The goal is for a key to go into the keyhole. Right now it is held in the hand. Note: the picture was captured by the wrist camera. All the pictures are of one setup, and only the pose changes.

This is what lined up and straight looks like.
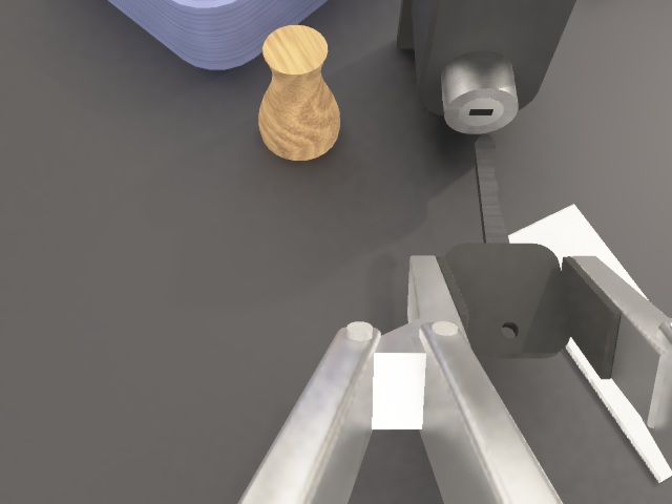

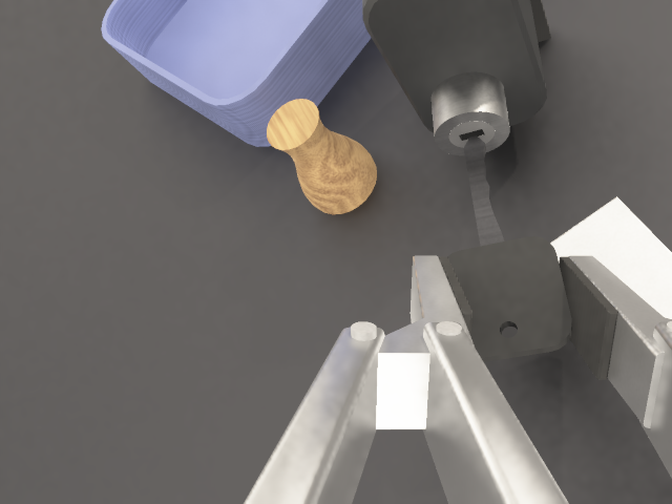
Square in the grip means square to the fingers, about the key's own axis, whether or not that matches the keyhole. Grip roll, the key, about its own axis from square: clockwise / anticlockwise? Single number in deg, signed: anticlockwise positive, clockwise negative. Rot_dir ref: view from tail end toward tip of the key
20
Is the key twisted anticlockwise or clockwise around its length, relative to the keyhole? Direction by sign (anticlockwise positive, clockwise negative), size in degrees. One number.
-7
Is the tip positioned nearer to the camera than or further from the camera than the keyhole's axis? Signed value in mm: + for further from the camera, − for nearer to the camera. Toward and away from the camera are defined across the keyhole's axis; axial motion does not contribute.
2
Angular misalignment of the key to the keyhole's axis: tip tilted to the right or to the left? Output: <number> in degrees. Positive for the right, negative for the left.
-3
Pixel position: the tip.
(473, 139)
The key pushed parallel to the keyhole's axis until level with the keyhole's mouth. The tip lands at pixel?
(473, 138)

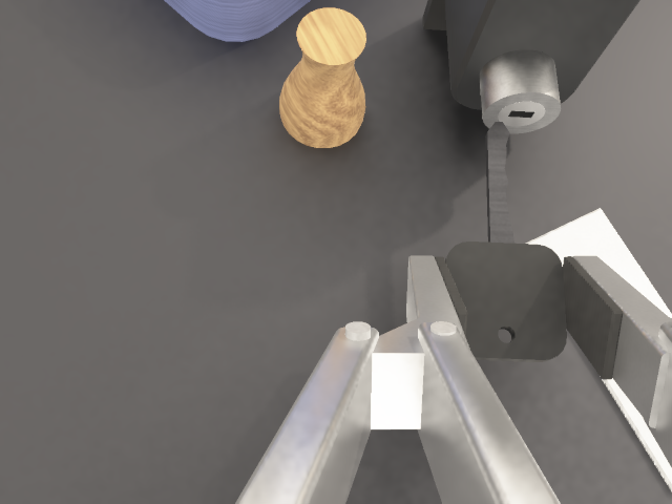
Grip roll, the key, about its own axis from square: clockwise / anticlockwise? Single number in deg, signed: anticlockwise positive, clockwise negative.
0
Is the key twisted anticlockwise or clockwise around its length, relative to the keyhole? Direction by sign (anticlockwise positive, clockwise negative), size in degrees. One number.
5
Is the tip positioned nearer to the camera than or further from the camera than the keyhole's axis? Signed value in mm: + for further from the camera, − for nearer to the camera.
-3
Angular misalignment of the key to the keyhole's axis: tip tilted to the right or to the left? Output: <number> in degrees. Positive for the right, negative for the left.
3
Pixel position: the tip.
(497, 124)
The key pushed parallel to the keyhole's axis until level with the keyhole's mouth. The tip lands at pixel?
(496, 111)

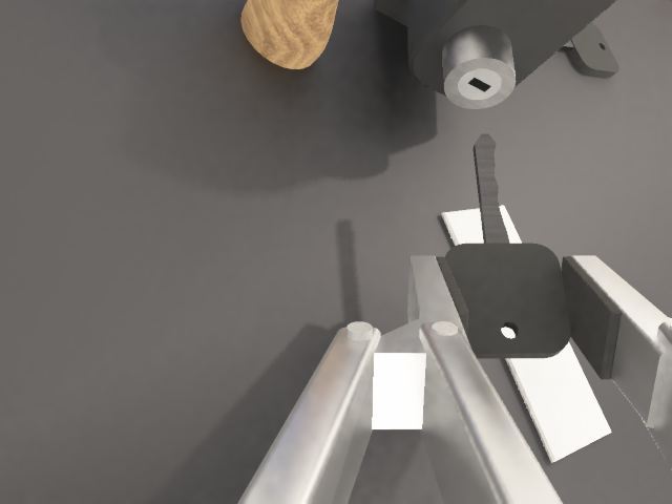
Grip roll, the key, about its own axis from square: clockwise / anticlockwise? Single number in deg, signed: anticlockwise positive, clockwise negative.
0
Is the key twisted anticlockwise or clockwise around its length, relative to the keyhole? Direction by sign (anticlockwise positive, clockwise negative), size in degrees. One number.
30
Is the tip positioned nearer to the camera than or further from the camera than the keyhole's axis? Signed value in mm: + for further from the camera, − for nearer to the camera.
0
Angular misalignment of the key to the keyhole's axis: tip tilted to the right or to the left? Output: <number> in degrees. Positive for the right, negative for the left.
-2
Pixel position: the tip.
(484, 136)
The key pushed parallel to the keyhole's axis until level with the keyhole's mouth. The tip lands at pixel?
(479, 84)

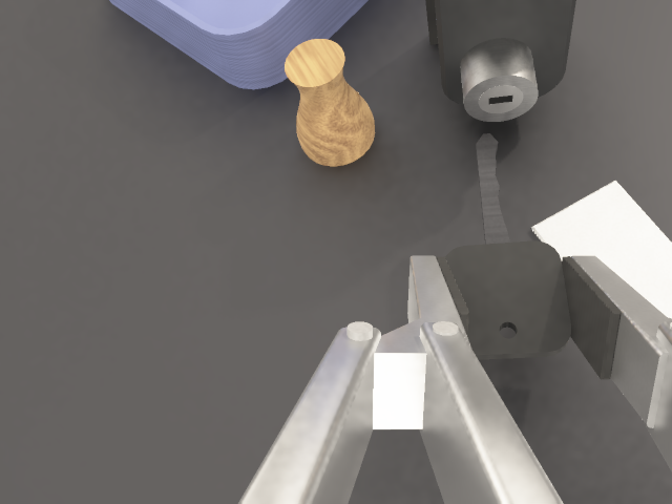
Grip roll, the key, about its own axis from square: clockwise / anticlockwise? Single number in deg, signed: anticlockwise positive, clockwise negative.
11
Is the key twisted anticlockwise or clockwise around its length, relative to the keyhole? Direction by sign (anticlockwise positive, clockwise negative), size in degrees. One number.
-1
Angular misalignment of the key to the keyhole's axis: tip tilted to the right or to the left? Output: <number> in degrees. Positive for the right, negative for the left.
1
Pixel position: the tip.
(486, 136)
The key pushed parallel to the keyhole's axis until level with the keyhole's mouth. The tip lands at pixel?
(482, 102)

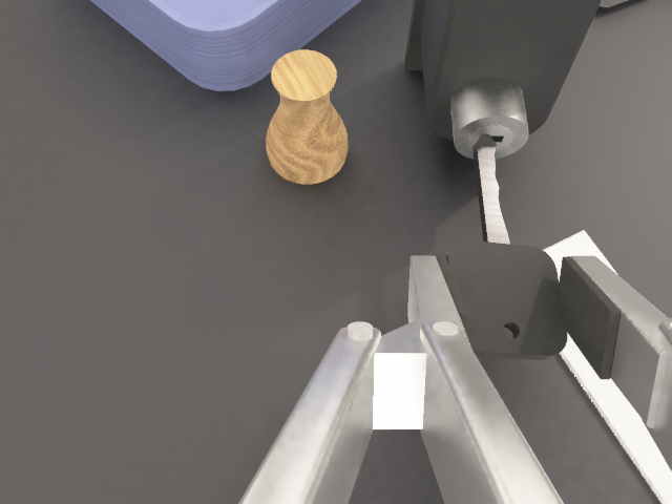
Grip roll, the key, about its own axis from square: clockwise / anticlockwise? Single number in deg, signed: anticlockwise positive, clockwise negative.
-11
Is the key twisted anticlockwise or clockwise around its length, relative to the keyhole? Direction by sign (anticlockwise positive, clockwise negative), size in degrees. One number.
-11
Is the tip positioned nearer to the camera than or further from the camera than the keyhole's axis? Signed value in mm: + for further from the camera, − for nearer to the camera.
-2
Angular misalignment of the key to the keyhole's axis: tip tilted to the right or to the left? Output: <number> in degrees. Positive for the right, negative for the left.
0
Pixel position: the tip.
(484, 136)
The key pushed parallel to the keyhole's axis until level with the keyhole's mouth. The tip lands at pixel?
(483, 135)

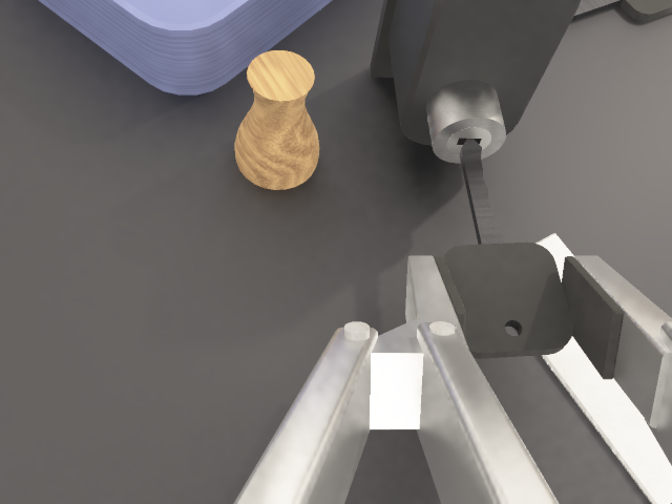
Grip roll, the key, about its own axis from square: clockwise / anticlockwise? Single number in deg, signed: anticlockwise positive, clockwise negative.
-2
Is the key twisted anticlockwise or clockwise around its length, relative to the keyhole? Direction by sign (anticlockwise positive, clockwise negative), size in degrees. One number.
3
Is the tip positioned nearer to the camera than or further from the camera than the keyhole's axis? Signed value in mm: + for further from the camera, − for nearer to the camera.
0
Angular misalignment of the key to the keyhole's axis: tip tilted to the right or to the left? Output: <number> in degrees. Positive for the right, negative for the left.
-1
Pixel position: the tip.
(469, 142)
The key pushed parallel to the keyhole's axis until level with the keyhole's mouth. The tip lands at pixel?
(469, 141)

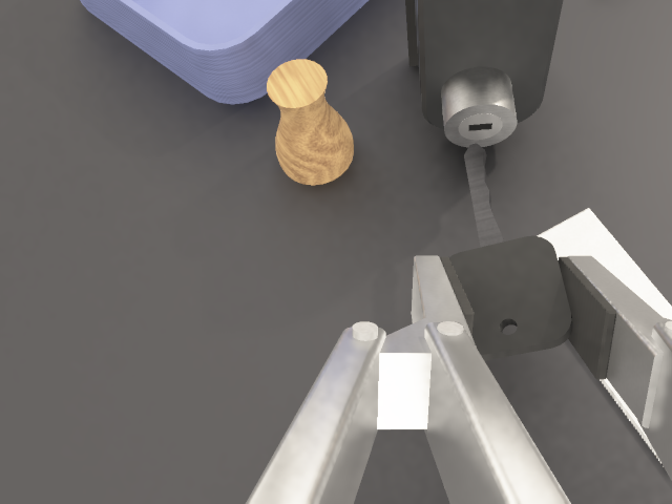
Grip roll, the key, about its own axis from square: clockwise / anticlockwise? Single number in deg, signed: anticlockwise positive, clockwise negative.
23
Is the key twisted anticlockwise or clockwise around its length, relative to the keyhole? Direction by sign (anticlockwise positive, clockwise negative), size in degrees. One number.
14
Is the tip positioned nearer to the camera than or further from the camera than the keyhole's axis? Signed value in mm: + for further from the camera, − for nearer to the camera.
-1
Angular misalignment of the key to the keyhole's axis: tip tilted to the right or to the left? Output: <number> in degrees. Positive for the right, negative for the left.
-3
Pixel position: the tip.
(474, 146)
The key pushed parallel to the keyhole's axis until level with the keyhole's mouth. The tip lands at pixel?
(471, 126)
